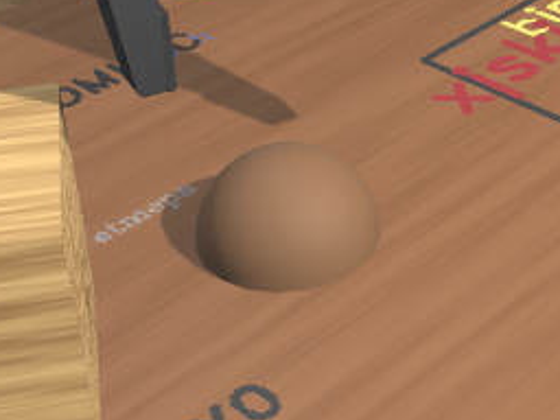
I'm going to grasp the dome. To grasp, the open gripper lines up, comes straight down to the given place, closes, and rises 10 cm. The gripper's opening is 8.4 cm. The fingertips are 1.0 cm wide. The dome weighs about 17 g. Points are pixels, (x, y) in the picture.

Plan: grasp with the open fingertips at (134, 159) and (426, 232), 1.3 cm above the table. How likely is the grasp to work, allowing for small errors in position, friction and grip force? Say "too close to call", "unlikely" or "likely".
too close to call
